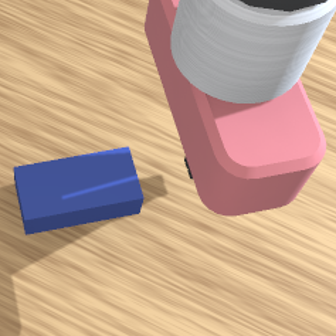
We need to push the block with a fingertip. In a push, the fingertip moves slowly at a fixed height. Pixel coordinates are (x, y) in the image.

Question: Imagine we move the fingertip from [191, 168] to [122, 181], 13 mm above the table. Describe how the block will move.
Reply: It slides along with almost no turn.
